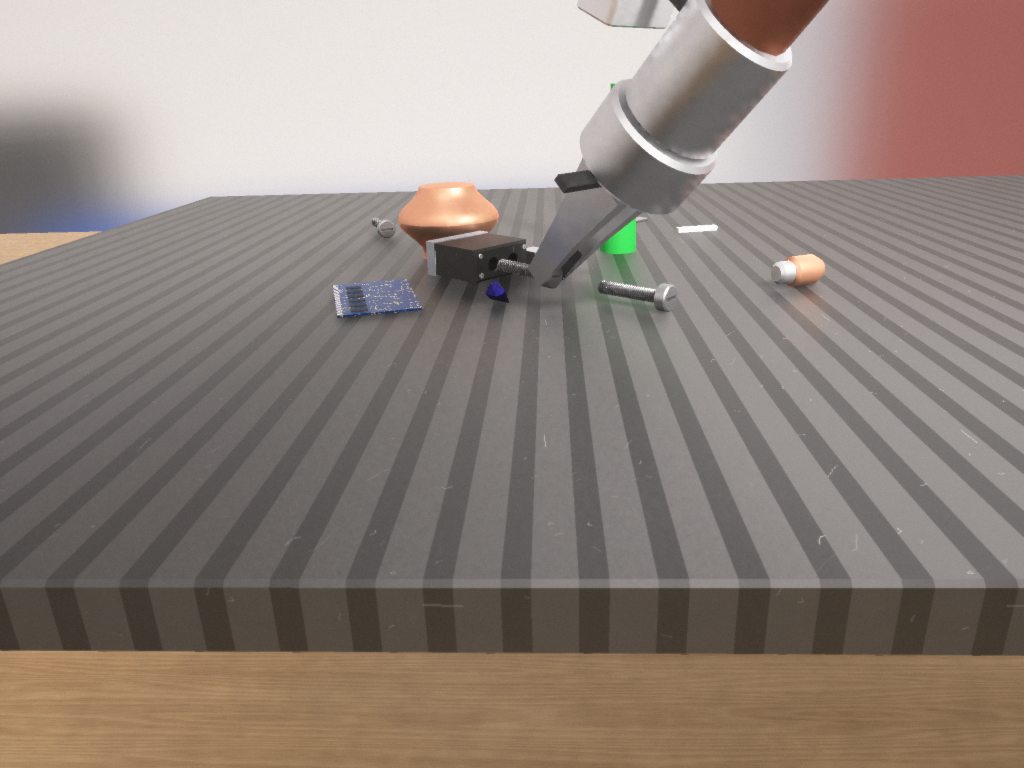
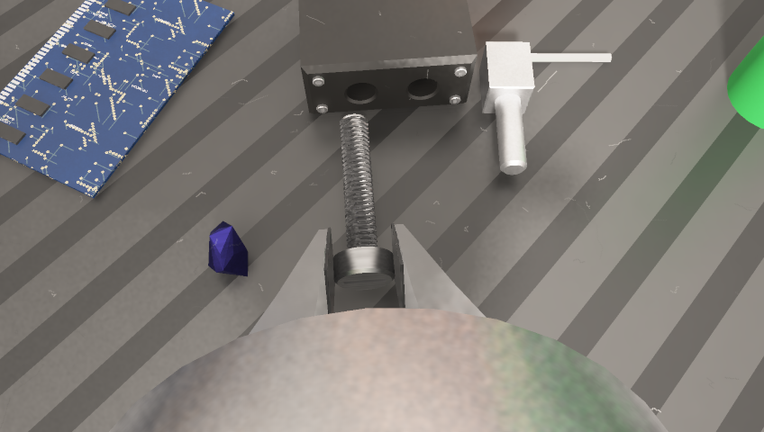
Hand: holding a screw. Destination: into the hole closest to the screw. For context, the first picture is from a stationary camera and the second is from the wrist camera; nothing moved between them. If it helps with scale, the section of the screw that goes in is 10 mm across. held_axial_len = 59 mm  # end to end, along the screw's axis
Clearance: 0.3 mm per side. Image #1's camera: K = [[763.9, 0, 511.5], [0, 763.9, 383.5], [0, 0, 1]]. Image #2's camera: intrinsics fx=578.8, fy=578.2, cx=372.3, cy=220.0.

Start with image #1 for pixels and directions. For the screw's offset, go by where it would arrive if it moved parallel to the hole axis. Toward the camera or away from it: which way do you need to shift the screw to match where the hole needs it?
Away
